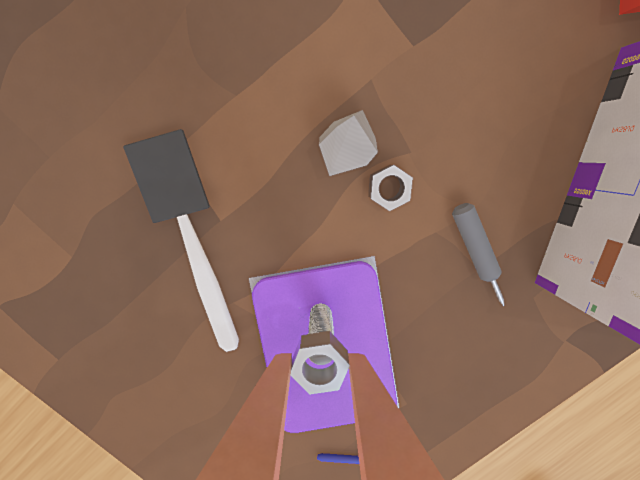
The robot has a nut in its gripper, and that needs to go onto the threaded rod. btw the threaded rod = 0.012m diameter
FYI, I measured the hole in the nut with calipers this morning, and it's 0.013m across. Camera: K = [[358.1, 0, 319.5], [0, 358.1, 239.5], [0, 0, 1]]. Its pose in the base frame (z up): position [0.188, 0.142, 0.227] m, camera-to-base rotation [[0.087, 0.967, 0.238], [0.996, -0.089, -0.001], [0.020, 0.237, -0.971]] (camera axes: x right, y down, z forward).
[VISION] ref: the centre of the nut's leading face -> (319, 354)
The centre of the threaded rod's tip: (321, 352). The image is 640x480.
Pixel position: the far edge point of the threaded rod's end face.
(321, 365)
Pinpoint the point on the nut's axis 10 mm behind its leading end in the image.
(319, 369)
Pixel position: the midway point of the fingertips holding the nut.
(320, 357)
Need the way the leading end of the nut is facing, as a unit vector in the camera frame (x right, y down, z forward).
[0.01, -0.26, 0.97]
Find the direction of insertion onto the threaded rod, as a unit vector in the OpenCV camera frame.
[0.00, -0.13, 0.99]
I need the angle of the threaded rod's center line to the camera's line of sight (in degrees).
24.7°
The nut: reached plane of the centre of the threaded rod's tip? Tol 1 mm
no
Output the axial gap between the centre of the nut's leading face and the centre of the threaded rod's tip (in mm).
4.6 mm
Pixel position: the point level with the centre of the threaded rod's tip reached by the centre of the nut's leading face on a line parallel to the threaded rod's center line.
(319, 349)
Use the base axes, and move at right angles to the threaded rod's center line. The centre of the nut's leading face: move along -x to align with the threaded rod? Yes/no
no
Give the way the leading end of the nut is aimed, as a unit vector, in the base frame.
[-0.02, 0.03, -1.00]
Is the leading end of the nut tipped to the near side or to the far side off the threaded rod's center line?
near side
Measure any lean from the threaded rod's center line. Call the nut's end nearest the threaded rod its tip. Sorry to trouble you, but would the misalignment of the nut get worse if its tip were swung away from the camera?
No
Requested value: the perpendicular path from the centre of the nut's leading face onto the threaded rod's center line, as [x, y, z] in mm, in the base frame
[1.3, 0.4, 0.2]
